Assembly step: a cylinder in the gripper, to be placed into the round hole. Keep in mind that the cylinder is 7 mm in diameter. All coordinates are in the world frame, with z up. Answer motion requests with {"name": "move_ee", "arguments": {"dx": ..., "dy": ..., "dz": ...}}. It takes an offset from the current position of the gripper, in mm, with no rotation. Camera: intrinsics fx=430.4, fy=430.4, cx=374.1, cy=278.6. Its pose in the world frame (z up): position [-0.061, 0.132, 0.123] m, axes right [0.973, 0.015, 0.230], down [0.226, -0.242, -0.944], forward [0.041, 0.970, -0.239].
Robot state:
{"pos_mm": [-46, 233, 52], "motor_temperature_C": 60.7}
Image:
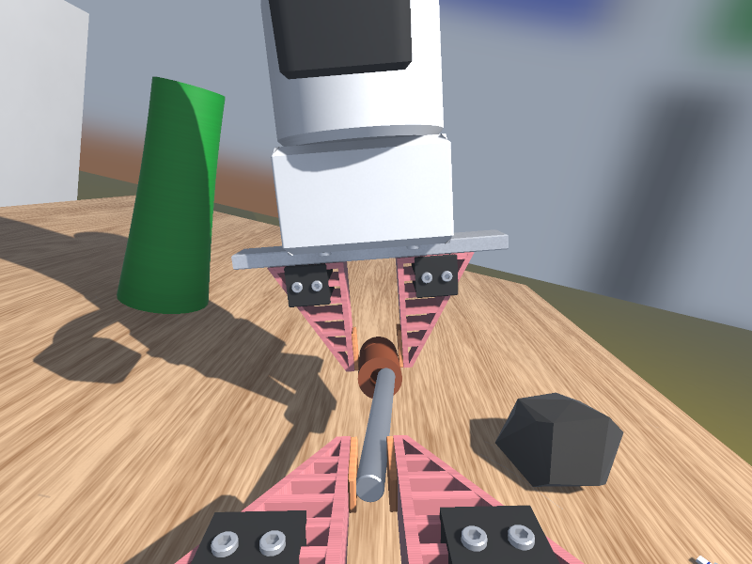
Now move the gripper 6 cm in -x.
{"name": "move_ee", "arguments": {"dx": -60, "dy": 0, "dz": 0}}
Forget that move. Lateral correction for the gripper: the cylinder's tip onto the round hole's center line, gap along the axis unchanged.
{"name": "move_ee", "arguments": {"dx": -2, "dy": 0, "dz": -2}}
